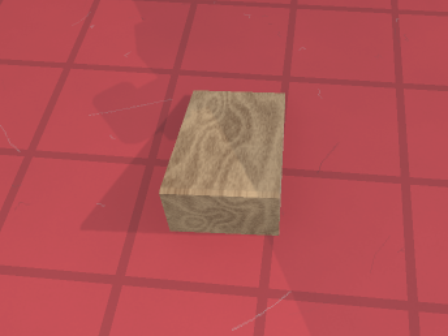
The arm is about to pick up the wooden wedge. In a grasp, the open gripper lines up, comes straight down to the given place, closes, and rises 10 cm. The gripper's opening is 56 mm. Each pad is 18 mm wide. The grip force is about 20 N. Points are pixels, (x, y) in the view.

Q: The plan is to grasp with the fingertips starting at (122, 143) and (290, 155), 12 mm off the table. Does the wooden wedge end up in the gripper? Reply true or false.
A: true
